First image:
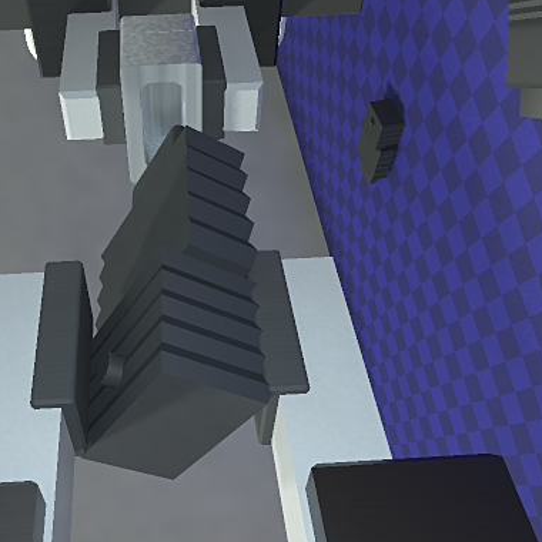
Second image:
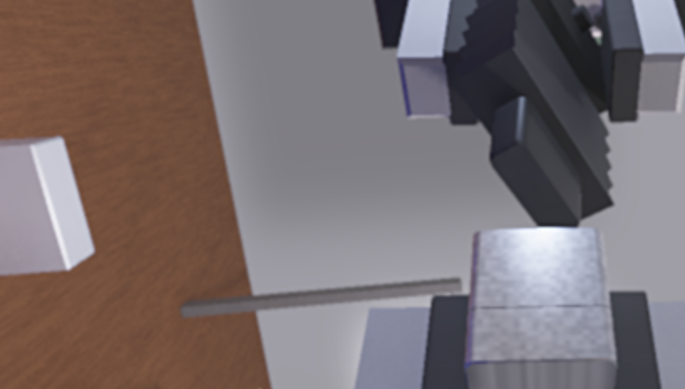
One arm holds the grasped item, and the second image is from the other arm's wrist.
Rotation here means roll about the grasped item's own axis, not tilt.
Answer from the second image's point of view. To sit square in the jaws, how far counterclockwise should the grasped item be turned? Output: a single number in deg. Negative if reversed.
-31
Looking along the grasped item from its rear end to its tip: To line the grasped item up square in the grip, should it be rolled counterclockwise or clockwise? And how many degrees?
31° counterclockwise
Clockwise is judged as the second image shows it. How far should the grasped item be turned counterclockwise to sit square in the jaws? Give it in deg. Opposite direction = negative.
-31
